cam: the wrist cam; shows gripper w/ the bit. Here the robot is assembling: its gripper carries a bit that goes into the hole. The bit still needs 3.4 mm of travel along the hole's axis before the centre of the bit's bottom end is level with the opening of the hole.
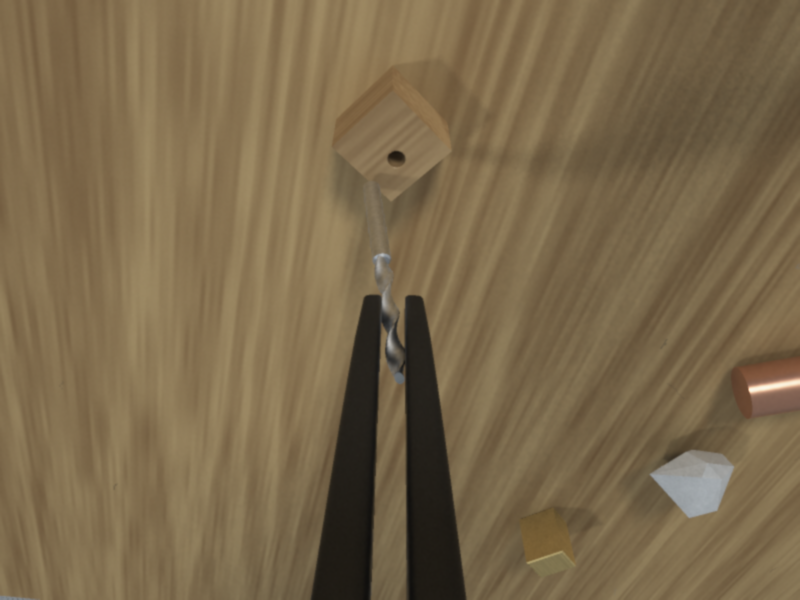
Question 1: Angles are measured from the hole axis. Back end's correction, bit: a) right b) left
b

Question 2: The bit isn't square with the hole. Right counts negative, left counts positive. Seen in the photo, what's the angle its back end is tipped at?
-7°

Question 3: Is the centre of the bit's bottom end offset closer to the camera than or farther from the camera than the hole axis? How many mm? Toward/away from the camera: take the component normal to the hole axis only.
farther, 7.7 mm

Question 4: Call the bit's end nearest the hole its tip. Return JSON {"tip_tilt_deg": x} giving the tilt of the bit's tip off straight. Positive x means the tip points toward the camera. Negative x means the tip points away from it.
{"tip_tilt_deg": 12}

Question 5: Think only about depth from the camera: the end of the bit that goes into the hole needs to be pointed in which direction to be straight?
Away from the camera

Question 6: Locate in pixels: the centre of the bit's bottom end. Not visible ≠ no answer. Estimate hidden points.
(371, 186)

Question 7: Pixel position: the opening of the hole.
(396, 159)

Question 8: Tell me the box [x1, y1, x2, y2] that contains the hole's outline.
[387, 151, 405, 167]

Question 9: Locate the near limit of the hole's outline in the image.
(396, 151)

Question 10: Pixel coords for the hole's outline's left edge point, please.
(387, 159)

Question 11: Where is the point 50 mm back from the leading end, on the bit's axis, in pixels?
(389, 311)

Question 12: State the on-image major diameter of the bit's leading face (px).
14 px

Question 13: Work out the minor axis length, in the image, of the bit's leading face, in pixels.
10 px

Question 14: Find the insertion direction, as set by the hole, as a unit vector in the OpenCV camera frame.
[-0.01, -0.62, 0.79]

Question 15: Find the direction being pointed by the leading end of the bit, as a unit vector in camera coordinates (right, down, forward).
[-0.12, -0.76, 0.63]

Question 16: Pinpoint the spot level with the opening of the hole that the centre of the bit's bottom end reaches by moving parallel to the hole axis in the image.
(371, 181)
